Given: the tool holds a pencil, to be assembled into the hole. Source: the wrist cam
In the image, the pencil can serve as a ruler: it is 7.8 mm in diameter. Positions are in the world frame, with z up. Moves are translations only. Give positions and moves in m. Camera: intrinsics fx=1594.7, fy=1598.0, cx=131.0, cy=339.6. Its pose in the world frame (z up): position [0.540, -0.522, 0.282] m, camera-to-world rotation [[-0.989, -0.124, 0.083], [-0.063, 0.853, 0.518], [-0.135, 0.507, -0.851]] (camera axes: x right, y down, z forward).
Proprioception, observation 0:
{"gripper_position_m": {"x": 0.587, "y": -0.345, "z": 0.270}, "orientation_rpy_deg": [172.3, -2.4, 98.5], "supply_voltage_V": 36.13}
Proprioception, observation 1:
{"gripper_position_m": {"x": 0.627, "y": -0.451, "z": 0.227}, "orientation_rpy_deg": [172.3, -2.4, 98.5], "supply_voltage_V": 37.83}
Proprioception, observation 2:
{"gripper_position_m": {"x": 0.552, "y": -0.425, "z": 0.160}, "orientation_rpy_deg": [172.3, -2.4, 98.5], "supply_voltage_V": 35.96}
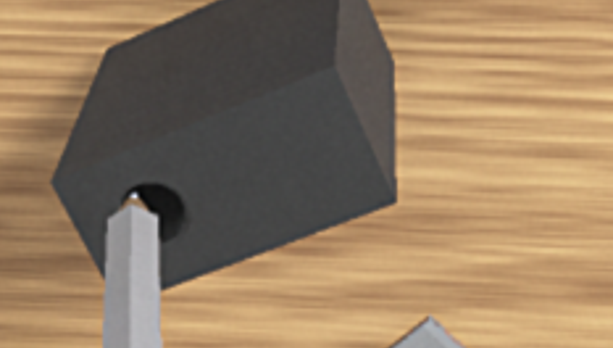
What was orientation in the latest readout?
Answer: [172.3, -2.4, 98.5]
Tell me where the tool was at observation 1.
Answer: {"x": 0.627, "y": -0.451, "z": 0.227}
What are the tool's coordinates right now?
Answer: {"x": 0.552, "y": -0.425, "z": 0.160}
